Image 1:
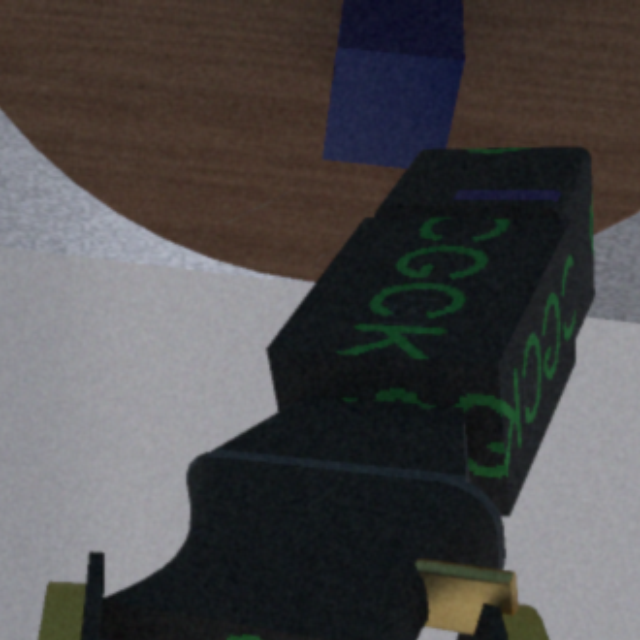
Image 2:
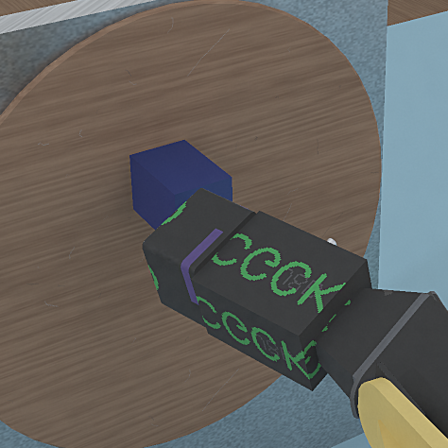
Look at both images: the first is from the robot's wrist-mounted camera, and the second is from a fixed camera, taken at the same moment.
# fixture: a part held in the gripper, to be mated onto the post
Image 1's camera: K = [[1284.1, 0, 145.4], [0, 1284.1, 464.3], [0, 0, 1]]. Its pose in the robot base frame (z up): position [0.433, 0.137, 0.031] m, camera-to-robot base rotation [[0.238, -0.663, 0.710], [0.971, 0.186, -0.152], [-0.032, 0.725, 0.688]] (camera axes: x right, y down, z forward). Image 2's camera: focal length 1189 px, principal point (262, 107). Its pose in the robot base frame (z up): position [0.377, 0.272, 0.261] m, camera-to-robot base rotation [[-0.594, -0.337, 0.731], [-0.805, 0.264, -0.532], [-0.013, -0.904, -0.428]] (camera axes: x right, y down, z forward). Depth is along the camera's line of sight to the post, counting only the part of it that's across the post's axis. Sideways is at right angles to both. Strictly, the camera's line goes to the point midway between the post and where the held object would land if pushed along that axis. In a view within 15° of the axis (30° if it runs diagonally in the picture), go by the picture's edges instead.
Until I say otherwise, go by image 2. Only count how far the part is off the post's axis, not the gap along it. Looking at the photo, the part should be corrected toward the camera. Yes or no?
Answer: No

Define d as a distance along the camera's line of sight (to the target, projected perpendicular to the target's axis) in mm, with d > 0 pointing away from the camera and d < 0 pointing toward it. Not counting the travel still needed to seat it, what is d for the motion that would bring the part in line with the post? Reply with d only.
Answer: 13.2

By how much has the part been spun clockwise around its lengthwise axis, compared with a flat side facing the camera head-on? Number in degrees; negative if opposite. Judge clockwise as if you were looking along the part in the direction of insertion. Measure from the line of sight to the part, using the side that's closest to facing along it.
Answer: 31

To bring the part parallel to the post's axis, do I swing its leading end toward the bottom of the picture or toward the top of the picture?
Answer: Up

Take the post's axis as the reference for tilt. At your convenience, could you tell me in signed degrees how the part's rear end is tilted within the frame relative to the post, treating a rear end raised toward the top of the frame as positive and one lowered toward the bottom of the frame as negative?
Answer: +13°

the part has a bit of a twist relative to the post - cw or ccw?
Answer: ccw

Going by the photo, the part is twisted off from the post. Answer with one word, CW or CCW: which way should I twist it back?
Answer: CW

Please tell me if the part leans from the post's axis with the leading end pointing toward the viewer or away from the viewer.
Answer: Toward

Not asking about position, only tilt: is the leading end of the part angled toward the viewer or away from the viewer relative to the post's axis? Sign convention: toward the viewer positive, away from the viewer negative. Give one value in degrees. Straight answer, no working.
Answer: 12
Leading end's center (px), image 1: (506, 226)
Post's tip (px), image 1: (391, 111)
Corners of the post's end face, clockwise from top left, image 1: (338, 47), (465, 60), (441, 172), (322, 159)
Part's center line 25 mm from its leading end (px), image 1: (446, 329)
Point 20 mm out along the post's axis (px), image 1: (387, 191)
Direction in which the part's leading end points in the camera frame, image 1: [0.45, -0.58, 0.68]
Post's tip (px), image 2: (204, 214)
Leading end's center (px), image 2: (181, 245)
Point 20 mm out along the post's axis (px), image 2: (246, 250)
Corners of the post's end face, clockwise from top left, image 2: (174, 194), (231, 177), (233, 232), (177, 251)
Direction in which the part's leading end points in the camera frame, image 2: [-0.76, -0.30, 0.58]
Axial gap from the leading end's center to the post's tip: 1.68 cm
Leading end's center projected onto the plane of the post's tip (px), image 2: (148, 214)
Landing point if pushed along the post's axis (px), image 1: (500, 157)

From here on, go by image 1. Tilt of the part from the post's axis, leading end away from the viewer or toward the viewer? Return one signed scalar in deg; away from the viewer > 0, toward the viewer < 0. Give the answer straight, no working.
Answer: 5

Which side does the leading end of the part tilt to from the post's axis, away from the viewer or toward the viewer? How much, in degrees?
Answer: 5° away

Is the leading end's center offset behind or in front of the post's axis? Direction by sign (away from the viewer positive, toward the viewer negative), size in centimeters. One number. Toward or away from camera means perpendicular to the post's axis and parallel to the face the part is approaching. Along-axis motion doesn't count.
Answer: 0.78
